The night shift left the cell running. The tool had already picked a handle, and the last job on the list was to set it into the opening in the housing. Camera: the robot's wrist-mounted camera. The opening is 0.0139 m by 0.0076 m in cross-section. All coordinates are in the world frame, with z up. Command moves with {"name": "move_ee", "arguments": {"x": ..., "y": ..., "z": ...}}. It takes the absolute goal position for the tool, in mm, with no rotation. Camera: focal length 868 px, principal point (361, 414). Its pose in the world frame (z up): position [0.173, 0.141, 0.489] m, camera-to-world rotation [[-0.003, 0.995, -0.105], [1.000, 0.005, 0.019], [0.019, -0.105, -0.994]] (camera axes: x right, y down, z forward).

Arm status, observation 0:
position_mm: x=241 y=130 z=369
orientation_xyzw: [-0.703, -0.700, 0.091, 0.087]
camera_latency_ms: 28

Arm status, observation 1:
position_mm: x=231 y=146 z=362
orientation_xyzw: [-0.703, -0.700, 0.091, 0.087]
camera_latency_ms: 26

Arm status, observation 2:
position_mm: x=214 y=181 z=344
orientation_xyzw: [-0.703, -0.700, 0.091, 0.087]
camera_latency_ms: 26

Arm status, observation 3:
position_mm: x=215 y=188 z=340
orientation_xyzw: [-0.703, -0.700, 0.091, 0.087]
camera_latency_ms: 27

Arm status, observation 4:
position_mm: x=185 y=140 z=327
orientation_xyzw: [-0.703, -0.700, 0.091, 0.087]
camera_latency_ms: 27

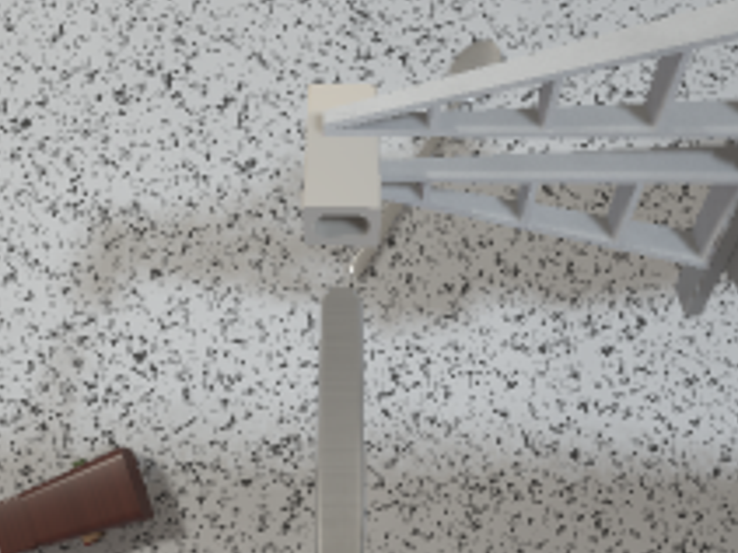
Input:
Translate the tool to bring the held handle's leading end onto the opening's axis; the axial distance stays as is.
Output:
{"name": "move_ee", "arguments": {"x": 186, "y": 140, "z": 326}}

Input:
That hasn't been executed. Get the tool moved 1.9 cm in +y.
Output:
{"name": "move_ee", "arguments": {"x": 185, "y": 159, "z": 327}}

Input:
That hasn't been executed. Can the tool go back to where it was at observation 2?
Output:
{"name": "move_ee", "arguments": {"x": 214, "y": 181, "z": 344}}
